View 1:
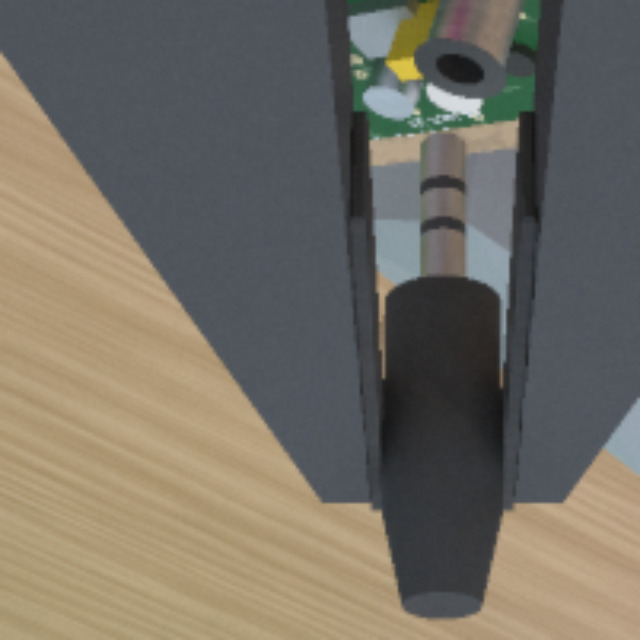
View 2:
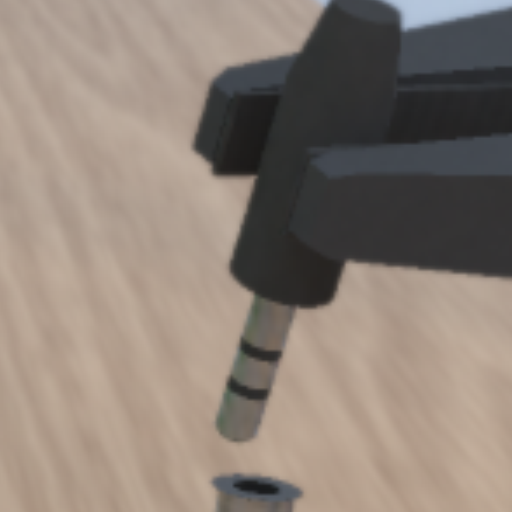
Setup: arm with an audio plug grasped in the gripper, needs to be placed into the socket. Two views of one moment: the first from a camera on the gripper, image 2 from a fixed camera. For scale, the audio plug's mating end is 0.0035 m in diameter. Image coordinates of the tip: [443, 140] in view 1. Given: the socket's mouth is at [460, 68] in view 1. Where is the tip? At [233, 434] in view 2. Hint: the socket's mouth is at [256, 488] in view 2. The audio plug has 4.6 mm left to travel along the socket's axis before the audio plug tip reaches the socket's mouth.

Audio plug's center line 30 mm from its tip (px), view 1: [442, 503]
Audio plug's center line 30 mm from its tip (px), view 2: [338, 97]
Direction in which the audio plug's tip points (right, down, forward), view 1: [0.00, -0.91, 0.41]

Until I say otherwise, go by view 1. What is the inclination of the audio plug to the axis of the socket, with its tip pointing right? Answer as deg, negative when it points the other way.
-15

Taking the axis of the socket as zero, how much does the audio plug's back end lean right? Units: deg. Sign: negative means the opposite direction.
15
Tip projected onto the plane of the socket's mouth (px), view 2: [227, 490]
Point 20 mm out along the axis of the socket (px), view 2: [286, 244]

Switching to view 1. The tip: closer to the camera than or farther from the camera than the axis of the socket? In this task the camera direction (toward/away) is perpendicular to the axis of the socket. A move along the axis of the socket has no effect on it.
Farther
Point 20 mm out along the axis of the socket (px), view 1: [386, 292]
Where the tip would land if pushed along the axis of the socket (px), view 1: [459, 91]

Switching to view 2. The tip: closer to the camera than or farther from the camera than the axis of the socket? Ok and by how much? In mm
Closer, 2 mm
